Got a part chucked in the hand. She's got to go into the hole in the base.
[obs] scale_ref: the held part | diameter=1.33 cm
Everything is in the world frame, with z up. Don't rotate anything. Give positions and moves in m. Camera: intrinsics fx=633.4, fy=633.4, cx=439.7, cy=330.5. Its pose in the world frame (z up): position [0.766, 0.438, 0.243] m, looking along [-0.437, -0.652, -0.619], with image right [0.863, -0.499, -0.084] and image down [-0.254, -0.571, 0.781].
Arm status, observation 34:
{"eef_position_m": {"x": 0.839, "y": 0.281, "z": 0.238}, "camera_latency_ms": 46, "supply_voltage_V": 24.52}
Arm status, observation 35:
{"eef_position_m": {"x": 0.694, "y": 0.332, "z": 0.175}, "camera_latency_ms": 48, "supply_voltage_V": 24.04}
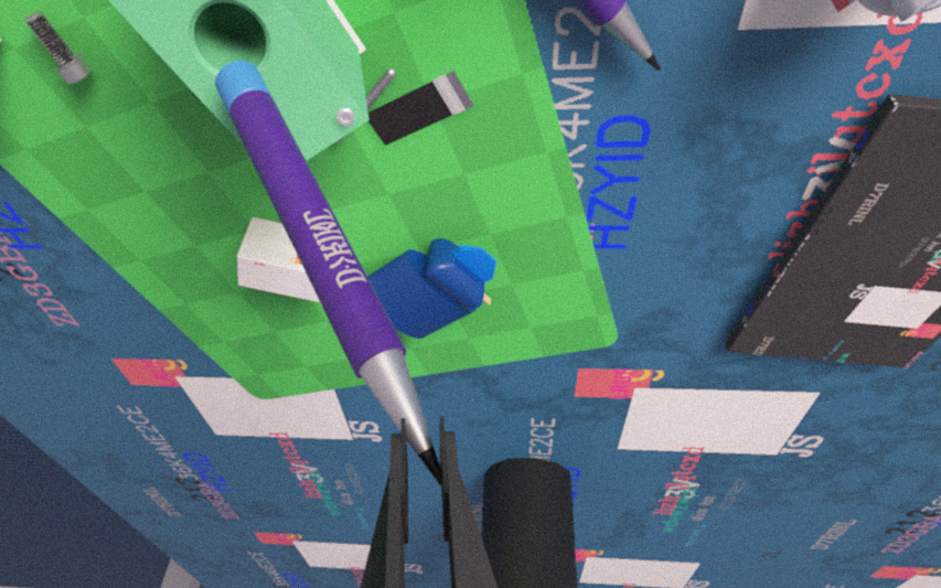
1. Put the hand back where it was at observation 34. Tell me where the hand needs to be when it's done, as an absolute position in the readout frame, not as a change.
{"x": 0.839, "y": 0.281, "z": 0.238}
